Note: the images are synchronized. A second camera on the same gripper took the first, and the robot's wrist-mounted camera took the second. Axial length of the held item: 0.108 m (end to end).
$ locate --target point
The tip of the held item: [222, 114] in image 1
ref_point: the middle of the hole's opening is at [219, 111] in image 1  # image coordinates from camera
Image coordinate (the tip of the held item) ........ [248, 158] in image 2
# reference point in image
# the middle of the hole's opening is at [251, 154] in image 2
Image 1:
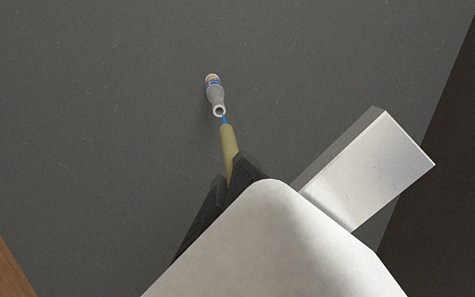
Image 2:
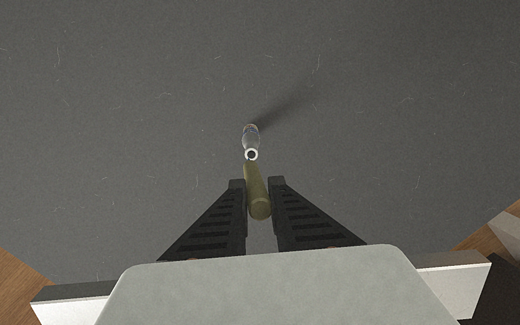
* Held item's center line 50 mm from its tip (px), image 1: [228, 142]
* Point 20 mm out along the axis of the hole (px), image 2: [251, 160]
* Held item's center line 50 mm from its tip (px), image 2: [252, 174]
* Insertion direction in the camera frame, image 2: [-0.04, -0.26, 0.96]
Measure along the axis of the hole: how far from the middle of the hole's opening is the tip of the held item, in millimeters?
Hard to tell at this size: roughly 10 to 34 mm. A closer look would help.
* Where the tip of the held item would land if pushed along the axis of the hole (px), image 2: [248, 154]
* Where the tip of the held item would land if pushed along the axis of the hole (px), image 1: [221, 109]
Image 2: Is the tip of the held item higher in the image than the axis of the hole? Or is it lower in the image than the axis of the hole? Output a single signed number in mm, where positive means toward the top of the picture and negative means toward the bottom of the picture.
+0.1
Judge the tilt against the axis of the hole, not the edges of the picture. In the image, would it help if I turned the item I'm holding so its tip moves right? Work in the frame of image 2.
Yes
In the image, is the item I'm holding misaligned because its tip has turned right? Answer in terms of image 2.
No
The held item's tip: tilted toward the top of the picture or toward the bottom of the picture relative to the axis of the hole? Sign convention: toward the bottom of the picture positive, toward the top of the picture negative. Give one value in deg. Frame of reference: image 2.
+3
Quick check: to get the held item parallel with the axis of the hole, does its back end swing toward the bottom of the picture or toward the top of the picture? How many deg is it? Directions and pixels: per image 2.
Down, 3°
